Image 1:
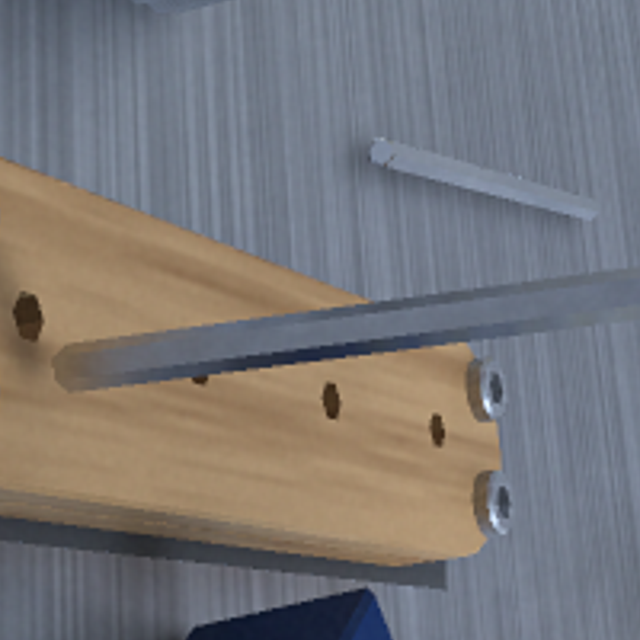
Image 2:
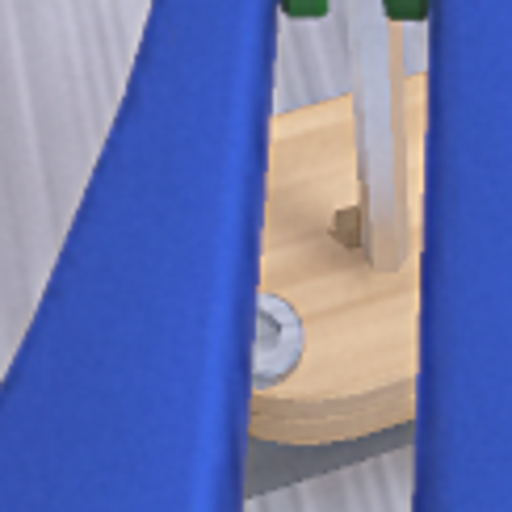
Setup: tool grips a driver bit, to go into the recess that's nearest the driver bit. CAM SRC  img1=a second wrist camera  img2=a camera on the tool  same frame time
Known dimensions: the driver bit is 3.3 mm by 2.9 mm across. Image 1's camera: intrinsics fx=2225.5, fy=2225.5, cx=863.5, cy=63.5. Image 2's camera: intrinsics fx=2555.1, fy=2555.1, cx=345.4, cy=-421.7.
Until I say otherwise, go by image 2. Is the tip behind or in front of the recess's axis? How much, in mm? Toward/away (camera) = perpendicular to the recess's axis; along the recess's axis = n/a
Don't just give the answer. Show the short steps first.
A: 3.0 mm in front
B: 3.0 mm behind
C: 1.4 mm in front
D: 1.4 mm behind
Image 2: tip at x=386, y=254, recess at x=353, y=227
Image 1: tip at x=65, y=368, recess at x=28, y=316
Let g be the gap along the axis, d the offset away from image 2's camera, and s the offset to the right in image 2
s ≈ 2.5 mm
In image 2 it looks -1.7 mm out along the axis: 0.47 g + 0.88 d - 0.01 s = -1.7
In image 1 it looks 1.8 mm out along the axis: 0.85 g + 0.33 d + 0.41 s = 1.8
Solving: g = 2.1 mm, d = -3.0 mm
Final answer: A
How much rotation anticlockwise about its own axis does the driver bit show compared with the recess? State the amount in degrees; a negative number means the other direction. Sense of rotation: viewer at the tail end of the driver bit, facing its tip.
-23
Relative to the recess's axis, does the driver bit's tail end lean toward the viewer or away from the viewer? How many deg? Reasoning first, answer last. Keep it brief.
Tip at x=386, y=254
30 mm back along its center line: x=376, y=55
If it were straight, that would be at x=406, y=25
The difference has a component of 31.3 px toward the viewer
At about 13.87 px/mm, that's 31.3 / 13.87 = 2.3 mm
Its tail end leans asin(2.3 / 30) = 4° that way, so its tip points away from the viewer
Final answer: toward, 4°
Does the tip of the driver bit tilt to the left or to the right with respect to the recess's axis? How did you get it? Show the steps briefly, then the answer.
Tip at x=386, y=254
30 mm back along its center line: x=376, y=55
If it were straight, that would be at x=406, y=25
The difference has a component of 27.4 px to the left
At about 16.13 px/mm, that's 27.4 / 16.13 = 1.7 mm
Its tail end leans asin(1.7 / 30) = 3° that way, so its tip points to the right
Final answer: right
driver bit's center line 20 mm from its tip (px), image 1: x=325, y=334
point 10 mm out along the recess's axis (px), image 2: x=358, y=157
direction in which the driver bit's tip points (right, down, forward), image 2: [0.03, 0.62, 0.79]
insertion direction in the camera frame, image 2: [-0.03, 0.67, 0.74]
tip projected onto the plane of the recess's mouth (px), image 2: x=384, y=268
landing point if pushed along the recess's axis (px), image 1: x=37, y=373
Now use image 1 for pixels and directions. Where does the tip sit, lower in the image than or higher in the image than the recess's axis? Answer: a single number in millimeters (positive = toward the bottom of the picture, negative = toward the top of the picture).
3.9
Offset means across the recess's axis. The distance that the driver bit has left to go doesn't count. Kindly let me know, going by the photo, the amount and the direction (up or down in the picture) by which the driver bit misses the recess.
Down, 3.9 mm
